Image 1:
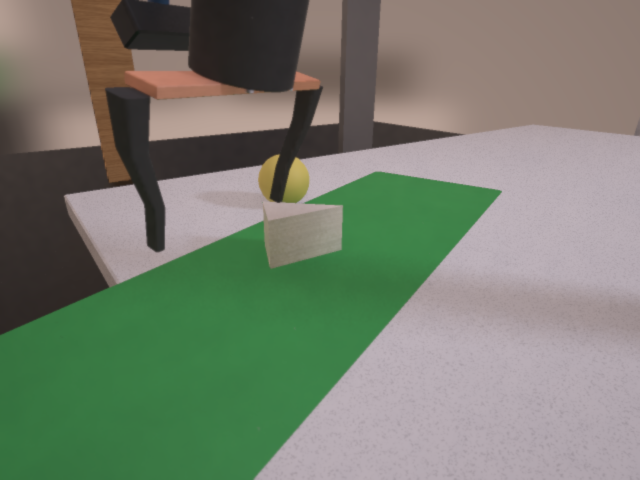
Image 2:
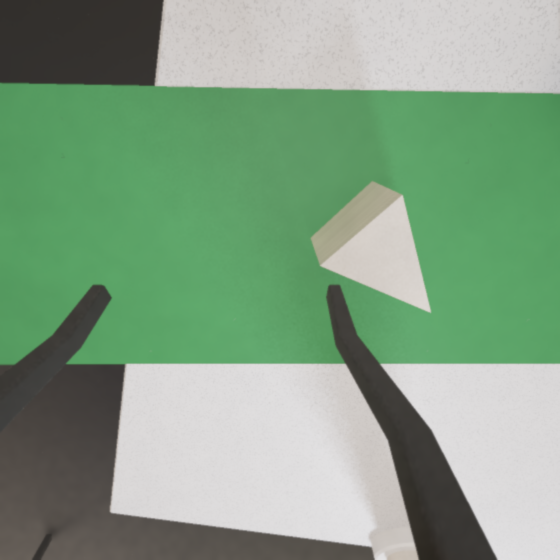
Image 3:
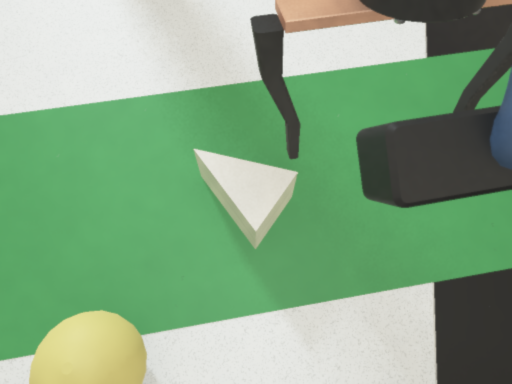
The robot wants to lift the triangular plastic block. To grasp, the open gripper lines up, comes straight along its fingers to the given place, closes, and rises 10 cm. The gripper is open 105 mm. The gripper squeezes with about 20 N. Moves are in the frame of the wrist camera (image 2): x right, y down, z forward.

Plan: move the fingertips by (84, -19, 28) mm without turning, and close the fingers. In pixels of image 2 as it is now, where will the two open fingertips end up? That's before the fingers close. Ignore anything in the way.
(283, 256) and (460, 257)

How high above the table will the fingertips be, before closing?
29 mm

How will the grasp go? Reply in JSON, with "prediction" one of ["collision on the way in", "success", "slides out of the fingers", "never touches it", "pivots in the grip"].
{"prediction": "success"}

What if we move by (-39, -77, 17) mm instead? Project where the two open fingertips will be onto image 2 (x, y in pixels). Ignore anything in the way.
(56, 148) and (249, 149)

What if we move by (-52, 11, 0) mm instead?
(0, 315) and (220, 315)

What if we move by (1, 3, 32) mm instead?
(145, 294) and (319, 294)
